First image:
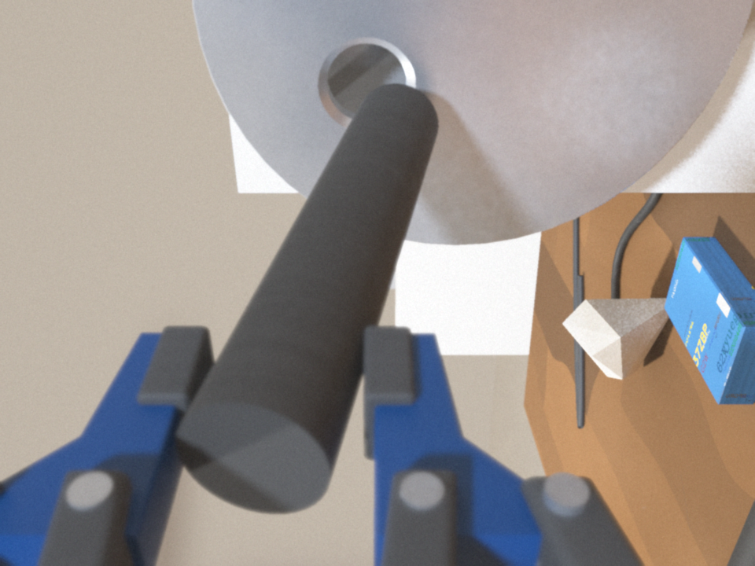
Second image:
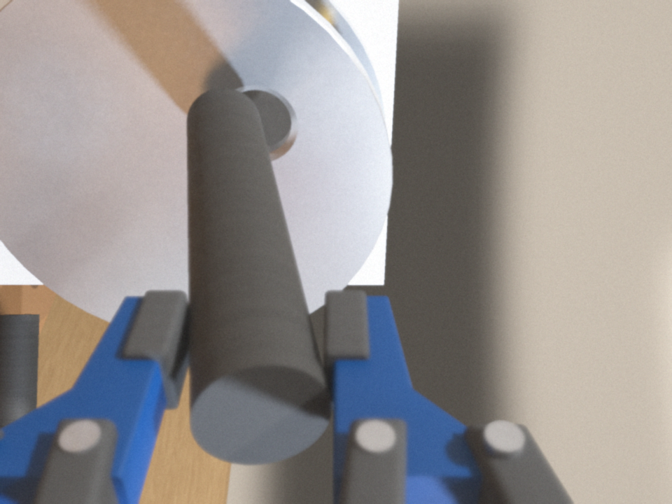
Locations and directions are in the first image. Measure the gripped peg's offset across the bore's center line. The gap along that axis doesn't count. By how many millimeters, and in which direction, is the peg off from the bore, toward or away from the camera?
5 mm away from the camera
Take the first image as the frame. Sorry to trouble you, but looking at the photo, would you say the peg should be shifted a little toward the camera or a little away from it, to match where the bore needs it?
toward
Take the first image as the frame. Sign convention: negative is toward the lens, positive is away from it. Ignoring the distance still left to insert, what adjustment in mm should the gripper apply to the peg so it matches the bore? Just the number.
-5
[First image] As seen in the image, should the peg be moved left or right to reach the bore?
Left
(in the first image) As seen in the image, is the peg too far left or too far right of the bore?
Too far right
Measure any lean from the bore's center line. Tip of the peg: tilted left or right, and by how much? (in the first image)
Right by 11.0°
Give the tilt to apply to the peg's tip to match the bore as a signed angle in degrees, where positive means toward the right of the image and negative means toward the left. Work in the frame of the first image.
-11.0°
